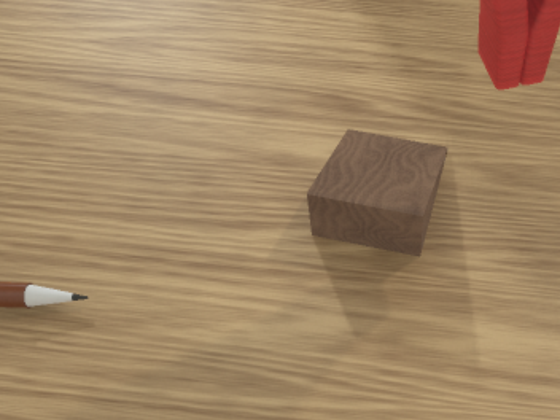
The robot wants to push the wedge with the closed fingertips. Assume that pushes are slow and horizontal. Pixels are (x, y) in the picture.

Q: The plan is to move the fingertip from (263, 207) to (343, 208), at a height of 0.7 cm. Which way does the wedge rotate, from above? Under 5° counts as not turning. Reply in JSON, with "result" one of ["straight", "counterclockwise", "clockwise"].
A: {"result": "counterclockwise"}
